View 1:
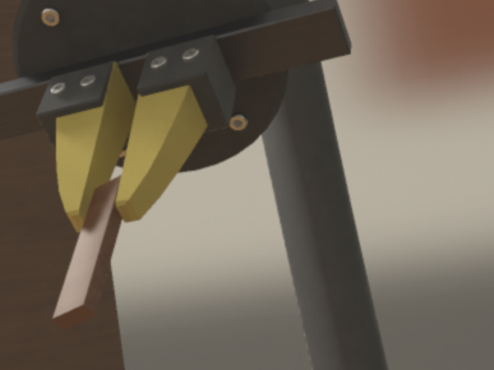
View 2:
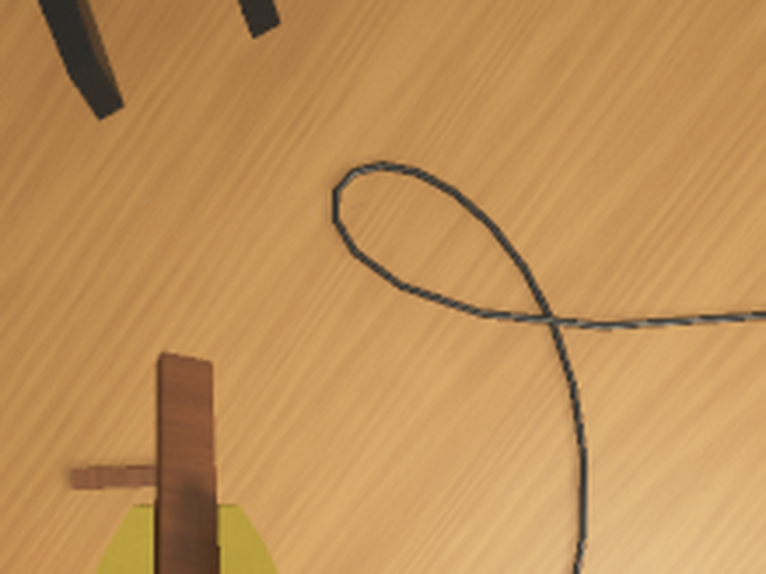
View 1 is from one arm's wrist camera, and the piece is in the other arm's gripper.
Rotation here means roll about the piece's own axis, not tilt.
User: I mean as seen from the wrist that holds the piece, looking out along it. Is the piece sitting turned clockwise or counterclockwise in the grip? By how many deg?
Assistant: Clockwise, 16 degrees
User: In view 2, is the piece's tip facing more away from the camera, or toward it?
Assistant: Away
